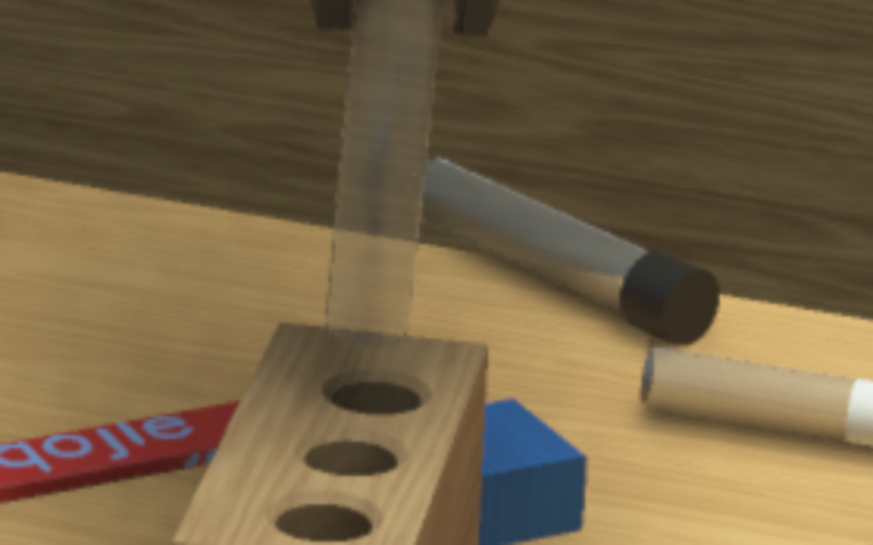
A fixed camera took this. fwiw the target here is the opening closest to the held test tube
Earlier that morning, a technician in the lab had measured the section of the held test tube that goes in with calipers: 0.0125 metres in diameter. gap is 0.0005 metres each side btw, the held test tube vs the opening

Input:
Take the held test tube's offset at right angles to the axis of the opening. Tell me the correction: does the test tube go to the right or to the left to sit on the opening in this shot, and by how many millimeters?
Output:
To the right, 1.9 millimeters

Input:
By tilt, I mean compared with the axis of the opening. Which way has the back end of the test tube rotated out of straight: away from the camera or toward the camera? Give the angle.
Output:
Toward the camera, 2°

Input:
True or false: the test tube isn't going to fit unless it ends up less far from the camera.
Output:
False

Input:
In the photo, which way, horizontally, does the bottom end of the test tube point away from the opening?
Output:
Left

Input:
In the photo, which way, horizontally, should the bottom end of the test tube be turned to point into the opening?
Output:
Right
